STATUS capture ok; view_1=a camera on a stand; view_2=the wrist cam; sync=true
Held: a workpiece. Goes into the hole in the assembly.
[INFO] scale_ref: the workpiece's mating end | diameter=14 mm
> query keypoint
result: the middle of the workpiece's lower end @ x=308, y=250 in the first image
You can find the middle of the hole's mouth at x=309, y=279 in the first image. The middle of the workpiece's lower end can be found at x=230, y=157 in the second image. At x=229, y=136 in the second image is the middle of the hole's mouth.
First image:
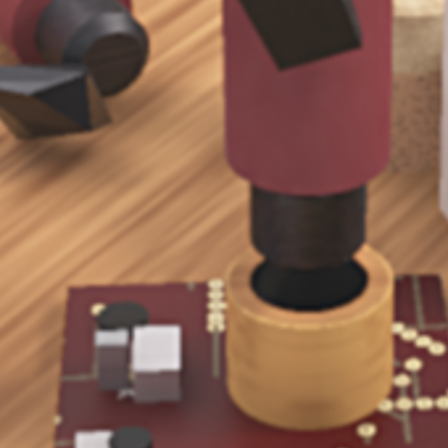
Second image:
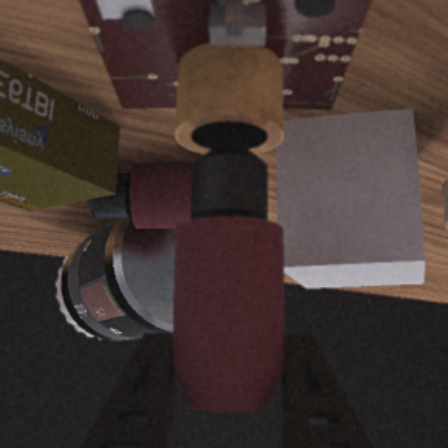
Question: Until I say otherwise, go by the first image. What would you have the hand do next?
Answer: It's lined up and straight, so push it straight in.
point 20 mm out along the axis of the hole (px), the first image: x=307, y=138
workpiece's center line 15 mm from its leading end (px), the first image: x=308, y=144
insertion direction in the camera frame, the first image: [-0.06, 0.86, 0.51]
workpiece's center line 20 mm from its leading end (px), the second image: x=229, y=263
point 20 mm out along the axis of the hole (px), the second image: x=228, y=240
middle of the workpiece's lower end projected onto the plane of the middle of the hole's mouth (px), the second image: x=230, y=136
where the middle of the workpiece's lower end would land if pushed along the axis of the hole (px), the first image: x=308, y=279
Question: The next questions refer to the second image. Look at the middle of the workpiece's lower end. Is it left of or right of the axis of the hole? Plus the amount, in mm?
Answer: 0.2 mm right
